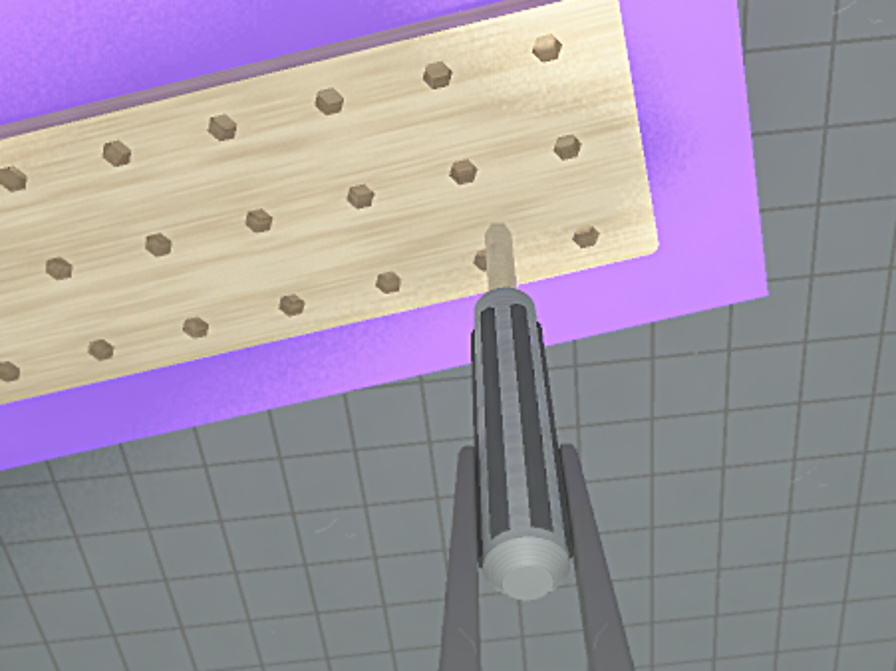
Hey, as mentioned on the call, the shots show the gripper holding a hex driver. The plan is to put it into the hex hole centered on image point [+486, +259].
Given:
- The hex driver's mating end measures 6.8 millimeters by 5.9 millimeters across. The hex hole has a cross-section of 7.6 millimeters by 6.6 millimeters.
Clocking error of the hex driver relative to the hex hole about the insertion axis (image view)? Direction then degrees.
CW 12 deg
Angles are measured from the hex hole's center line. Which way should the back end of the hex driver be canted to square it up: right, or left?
It should be canted right.
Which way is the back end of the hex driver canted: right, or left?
It's canted left.
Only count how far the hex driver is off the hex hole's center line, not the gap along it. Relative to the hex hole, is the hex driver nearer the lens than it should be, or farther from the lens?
Nearer
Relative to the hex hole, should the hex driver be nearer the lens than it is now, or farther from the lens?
Farther
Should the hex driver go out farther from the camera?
Yes
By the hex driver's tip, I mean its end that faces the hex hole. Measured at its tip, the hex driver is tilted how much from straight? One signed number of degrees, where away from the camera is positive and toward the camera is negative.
-2°
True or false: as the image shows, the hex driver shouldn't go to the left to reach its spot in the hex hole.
False
